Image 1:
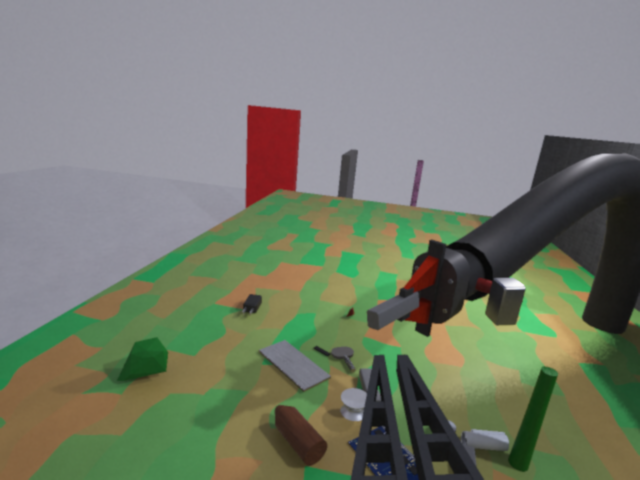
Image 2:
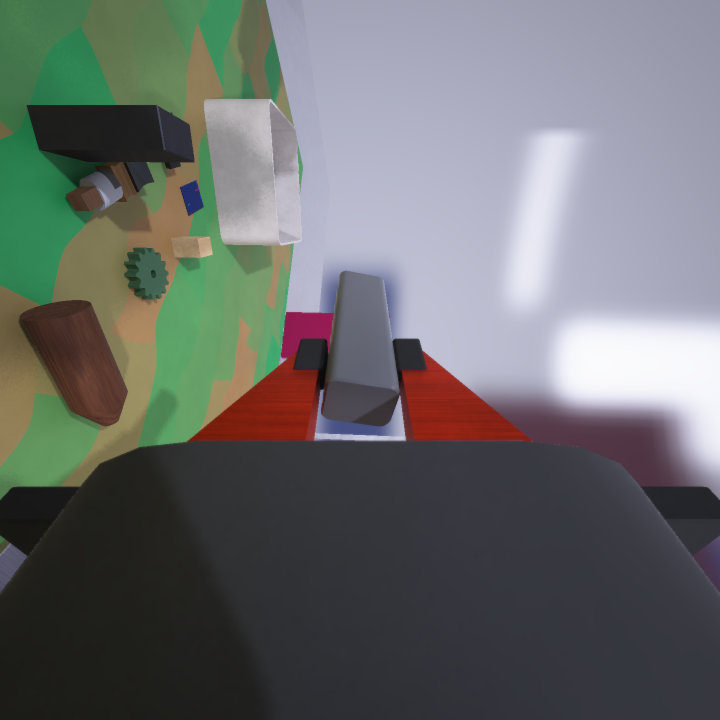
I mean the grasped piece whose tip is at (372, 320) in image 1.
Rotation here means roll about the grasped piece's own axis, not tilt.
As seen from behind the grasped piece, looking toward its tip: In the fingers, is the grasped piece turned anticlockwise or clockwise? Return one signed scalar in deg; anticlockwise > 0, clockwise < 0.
-11
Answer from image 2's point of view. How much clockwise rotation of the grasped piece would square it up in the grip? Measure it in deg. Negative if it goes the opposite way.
-11
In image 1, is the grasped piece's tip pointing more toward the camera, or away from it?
Toward
